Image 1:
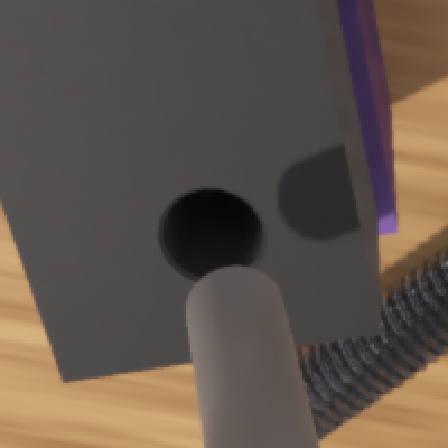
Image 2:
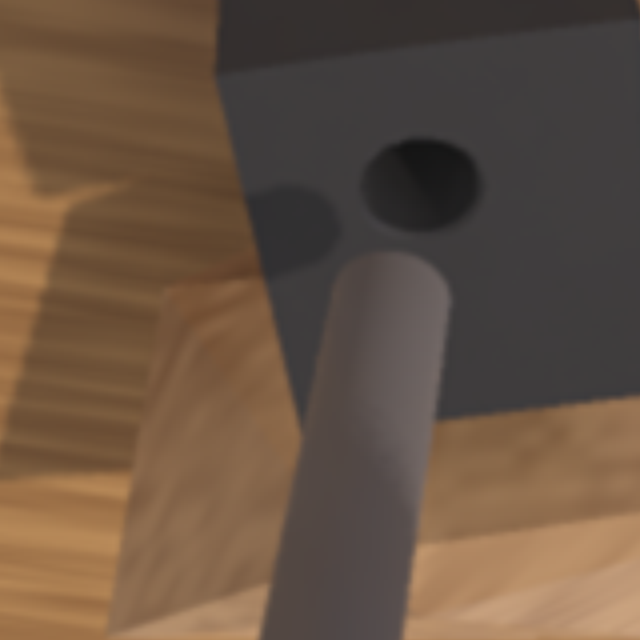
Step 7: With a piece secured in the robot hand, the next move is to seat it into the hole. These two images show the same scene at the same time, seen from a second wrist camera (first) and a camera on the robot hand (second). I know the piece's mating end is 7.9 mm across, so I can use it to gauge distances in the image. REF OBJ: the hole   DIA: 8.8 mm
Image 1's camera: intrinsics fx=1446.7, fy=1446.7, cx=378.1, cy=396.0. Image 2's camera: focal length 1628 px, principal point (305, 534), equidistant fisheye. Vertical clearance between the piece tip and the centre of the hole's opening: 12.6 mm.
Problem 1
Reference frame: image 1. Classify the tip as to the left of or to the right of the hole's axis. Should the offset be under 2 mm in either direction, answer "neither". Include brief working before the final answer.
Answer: Tip at (234, 309), hole at (212, 237)
Gap along the axis ≈ 12.6 mm
Pushed straight in, it lands at (244, 238)
Its miss has a component of 32.1 px right
Scale that way ≈ 11.44 px/mm
Offset = 32.1 / 11.44 = 2.8 mm
Answer: right
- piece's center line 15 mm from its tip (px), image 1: (254, 410)
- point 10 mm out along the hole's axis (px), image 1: (202, 291)
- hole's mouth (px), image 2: (420, 189)
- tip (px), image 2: (391, 297)
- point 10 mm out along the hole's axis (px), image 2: (430, 274)
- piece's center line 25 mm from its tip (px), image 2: (342, 575)
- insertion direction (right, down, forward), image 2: [-0.01, -0.75, 0.66]
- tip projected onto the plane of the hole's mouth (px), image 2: (382, 187)
